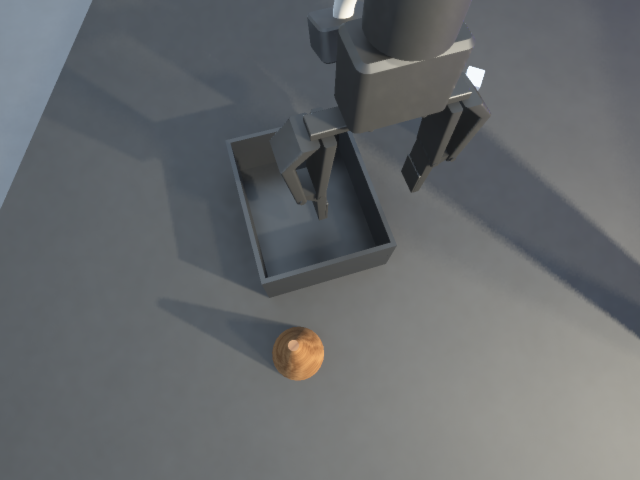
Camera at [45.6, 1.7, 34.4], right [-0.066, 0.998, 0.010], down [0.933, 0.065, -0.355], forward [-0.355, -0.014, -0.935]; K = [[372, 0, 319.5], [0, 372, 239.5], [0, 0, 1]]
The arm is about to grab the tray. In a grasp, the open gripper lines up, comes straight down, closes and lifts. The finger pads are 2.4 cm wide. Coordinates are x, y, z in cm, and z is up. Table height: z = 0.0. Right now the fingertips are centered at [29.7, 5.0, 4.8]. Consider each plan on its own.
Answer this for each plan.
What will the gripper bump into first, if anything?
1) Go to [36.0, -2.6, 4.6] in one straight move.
The tray
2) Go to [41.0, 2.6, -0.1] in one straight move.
The tray
